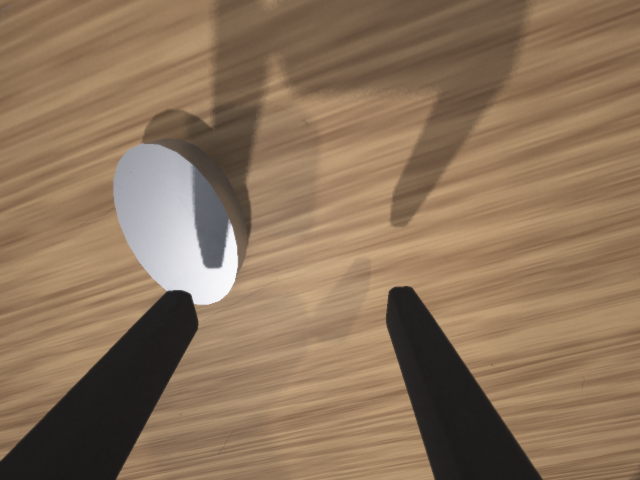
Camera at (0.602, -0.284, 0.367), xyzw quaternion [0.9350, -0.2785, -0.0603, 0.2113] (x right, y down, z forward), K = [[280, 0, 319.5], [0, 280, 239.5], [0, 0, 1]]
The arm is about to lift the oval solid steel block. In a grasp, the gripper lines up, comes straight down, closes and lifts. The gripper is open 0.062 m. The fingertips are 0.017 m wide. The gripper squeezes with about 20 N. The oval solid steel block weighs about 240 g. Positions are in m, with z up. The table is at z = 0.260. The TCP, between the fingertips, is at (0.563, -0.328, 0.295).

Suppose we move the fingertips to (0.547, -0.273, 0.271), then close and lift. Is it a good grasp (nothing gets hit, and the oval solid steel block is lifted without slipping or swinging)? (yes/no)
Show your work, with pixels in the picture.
Open fingertips: (78, 176) and (257, 173)
Their height above the table: 0.011 m
Way in: clear.
The fingers overlap it by 0.005 m from their tips.
Width at the pads: 0.034 m
Once gripped, the pads press on it about 20° from head-on.
Weight: about 240 g
Center of mass: (188, 226), 0.020 m horizontally from the middle of where it's gripped
The pads can hold that.
Answer: yes

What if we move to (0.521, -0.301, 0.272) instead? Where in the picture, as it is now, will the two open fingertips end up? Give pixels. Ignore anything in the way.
(96, 272) and (251, 269)

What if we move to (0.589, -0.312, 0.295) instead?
(224, 229) and (445, 225)

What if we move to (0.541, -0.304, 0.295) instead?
(90, 289) and (289, 286)
